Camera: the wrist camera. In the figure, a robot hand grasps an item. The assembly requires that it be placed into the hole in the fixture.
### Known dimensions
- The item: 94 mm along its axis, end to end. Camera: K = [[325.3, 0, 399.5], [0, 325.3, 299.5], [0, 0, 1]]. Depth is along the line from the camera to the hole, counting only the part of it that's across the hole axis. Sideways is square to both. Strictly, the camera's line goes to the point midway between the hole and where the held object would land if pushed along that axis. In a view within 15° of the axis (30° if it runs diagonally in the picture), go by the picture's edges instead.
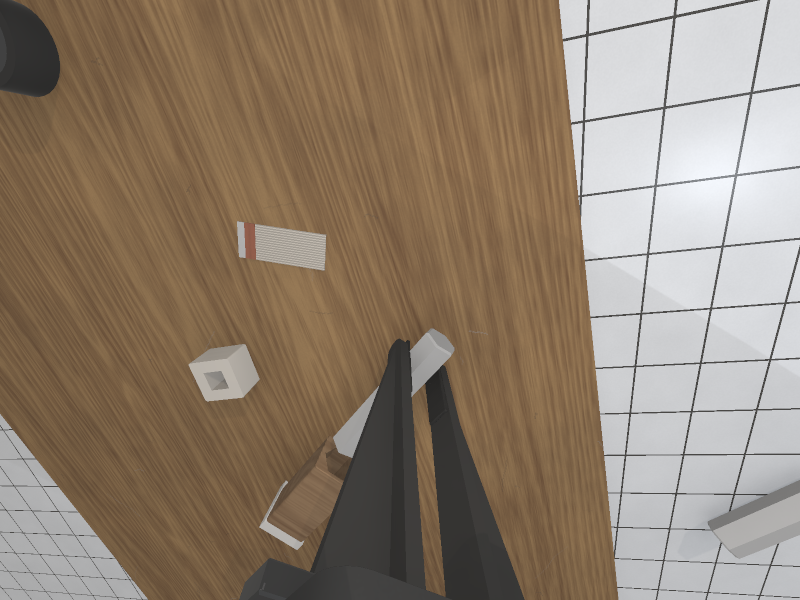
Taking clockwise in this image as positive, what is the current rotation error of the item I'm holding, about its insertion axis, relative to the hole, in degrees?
-14°
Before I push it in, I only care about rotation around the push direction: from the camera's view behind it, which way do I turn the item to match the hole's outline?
Clockwise
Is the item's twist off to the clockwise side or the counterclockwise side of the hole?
counterclockwise
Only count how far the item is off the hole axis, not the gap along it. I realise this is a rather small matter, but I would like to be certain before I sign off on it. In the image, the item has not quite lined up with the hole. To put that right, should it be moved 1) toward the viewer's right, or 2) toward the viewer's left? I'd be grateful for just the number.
1
